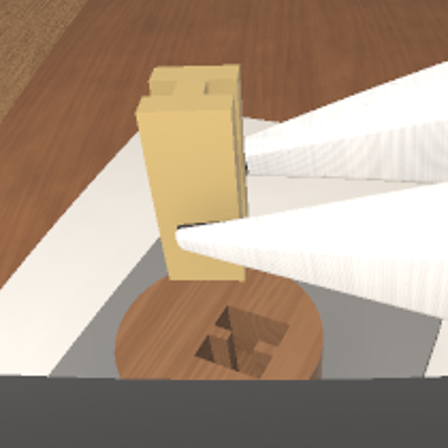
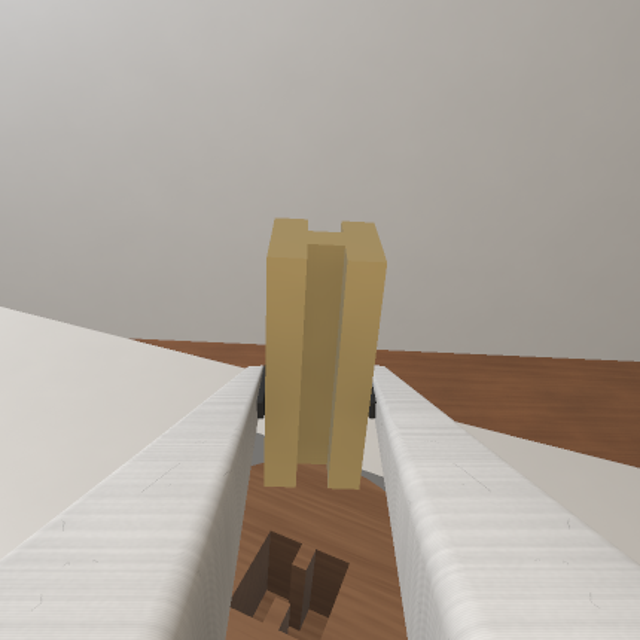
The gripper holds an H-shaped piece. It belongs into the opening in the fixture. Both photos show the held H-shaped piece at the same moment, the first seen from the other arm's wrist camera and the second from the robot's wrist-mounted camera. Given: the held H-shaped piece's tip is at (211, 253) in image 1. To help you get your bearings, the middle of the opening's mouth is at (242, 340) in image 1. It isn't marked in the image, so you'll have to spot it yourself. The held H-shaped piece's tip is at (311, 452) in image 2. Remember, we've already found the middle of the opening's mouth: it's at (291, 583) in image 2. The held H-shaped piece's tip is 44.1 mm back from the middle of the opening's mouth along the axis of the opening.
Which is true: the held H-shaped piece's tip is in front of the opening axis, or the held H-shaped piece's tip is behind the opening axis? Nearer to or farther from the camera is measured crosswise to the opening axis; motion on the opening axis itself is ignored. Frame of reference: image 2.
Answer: Behind
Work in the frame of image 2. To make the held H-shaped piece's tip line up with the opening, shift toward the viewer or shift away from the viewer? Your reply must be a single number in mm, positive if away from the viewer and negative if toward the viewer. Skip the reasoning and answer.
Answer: -7
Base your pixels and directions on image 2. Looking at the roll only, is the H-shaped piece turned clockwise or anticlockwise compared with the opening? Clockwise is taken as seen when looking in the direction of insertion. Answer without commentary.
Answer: Anticlockwise
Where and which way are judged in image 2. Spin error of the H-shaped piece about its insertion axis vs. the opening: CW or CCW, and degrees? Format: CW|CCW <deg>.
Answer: CCW 22.4
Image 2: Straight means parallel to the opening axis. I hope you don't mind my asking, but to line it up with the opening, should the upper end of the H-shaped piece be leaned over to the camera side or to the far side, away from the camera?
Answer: Far side
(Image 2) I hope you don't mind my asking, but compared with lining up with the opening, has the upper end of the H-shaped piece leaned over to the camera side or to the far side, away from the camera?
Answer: Camera side
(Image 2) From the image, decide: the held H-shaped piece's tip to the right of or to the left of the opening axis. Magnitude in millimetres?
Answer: 2 mm right
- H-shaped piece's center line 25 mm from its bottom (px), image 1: (203, 196)
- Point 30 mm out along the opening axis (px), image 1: (235, 287)
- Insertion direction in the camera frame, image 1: [0.03, 0.69, 0.73]
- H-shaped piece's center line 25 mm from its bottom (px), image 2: (316, 378)
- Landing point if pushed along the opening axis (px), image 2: (300, 562)
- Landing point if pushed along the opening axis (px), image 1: (225, 334)
